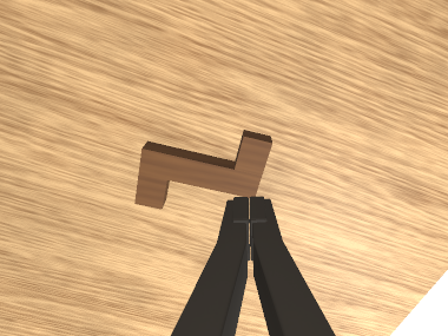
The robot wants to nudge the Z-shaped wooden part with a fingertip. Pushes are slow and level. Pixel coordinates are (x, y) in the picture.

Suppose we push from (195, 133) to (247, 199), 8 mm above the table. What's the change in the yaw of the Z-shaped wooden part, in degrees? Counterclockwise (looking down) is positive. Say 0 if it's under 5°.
-36
